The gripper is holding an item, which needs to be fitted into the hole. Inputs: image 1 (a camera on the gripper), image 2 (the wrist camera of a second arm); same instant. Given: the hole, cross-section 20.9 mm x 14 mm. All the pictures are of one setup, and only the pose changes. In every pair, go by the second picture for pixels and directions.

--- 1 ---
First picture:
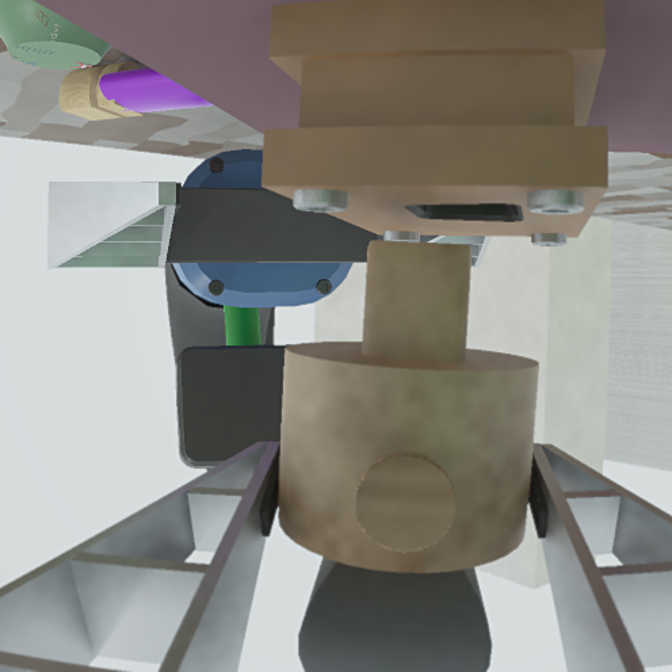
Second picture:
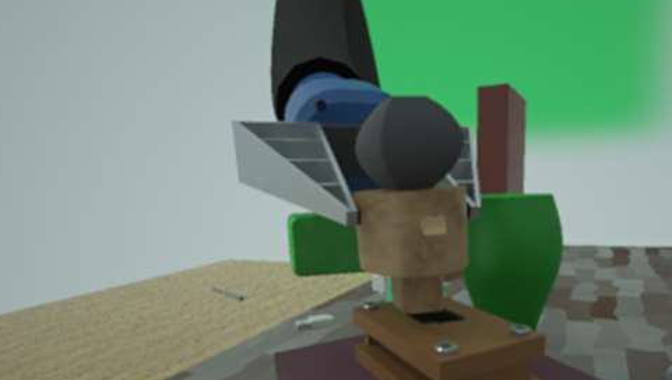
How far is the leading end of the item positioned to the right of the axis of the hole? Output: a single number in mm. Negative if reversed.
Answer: -5.8
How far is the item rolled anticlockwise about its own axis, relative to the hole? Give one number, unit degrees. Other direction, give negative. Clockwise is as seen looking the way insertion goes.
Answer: -10
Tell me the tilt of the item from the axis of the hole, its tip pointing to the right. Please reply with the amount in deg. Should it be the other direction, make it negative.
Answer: +2
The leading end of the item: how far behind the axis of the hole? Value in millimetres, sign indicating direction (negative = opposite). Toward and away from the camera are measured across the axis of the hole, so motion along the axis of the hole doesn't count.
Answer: -3.5
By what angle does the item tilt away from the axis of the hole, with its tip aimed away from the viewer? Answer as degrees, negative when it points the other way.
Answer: +1
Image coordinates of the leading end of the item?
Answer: [416, 305]
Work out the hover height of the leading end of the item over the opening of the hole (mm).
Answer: 4.8

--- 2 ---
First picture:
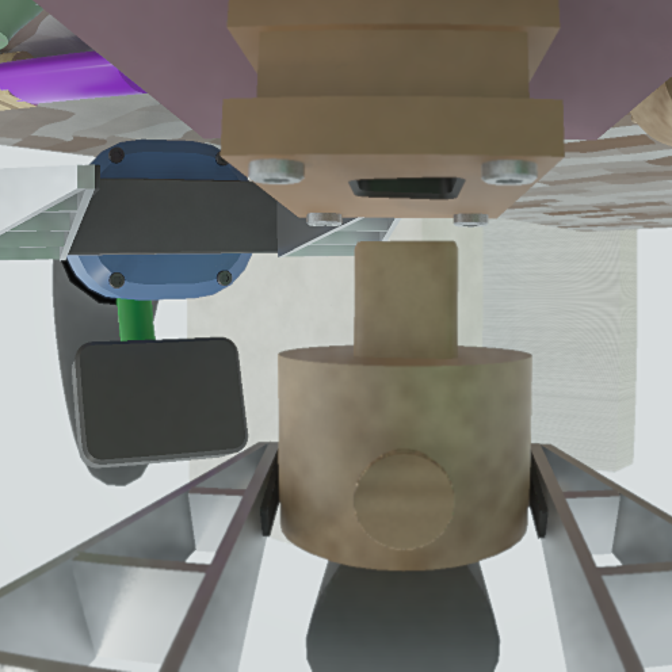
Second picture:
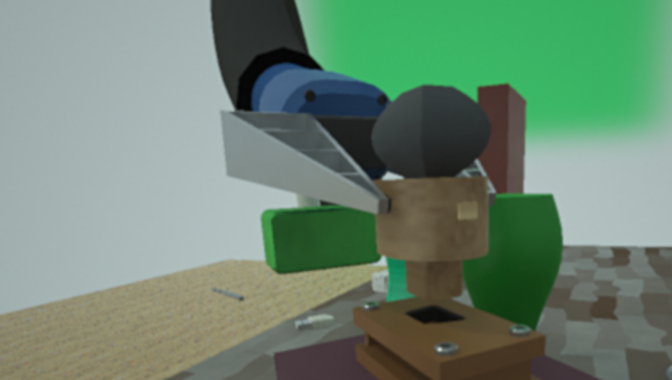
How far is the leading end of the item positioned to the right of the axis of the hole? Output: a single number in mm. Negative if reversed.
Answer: 0.0
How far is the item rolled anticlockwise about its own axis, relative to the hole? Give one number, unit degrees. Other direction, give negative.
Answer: 0
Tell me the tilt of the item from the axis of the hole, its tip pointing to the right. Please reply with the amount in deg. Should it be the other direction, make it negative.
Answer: 0
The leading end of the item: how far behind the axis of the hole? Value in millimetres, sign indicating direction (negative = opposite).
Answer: 0.0
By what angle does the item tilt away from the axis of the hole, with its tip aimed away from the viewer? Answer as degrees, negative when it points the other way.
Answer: 0
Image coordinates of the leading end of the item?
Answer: [432, 293]
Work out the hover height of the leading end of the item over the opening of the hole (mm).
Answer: 8.1

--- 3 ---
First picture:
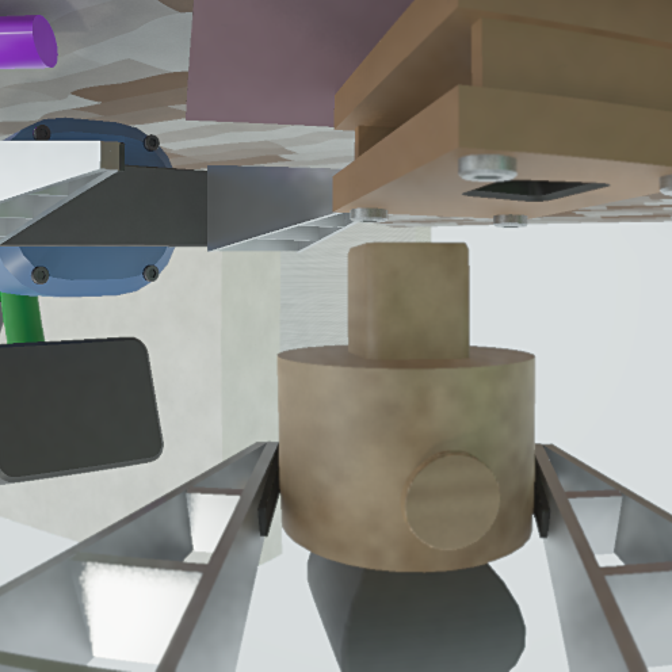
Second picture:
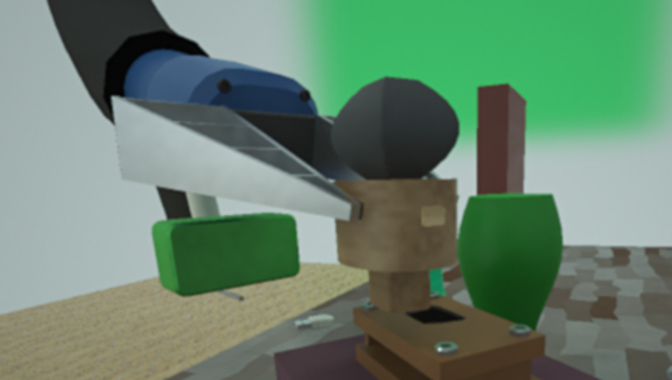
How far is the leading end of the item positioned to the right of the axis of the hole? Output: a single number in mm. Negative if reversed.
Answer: -12.0
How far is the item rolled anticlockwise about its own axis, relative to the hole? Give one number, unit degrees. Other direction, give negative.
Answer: +2
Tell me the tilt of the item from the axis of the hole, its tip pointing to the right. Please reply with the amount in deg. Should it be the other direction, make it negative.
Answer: -1
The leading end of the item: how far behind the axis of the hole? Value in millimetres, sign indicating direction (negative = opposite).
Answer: -13.4
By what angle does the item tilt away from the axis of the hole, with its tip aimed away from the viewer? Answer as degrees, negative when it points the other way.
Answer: 0
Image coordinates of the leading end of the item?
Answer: [397, 305]
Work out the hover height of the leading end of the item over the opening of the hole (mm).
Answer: 8.0

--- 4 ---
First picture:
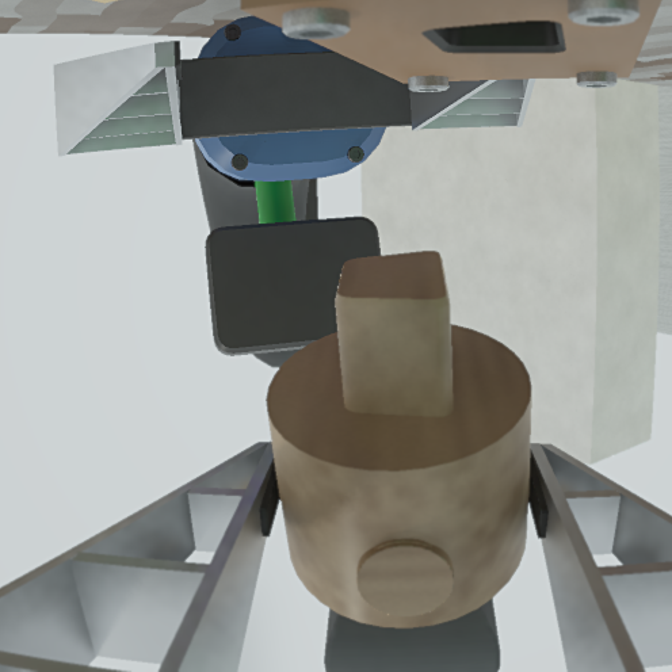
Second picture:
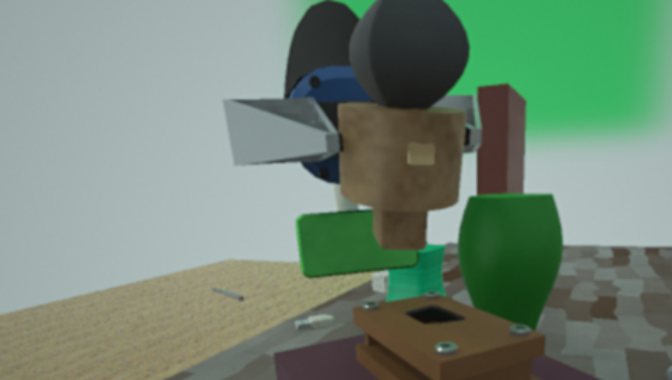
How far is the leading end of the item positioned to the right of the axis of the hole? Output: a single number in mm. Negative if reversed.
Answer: -11.0
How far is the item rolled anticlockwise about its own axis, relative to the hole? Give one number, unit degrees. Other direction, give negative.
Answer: -14
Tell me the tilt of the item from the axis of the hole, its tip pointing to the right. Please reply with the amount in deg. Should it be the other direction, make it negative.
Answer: -5
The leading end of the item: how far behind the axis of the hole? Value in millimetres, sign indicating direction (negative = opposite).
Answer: -10.2
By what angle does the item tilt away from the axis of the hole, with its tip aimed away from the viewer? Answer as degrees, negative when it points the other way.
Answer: +10
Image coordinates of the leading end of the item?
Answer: [397, 240]
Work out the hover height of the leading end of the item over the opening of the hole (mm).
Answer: 28.6
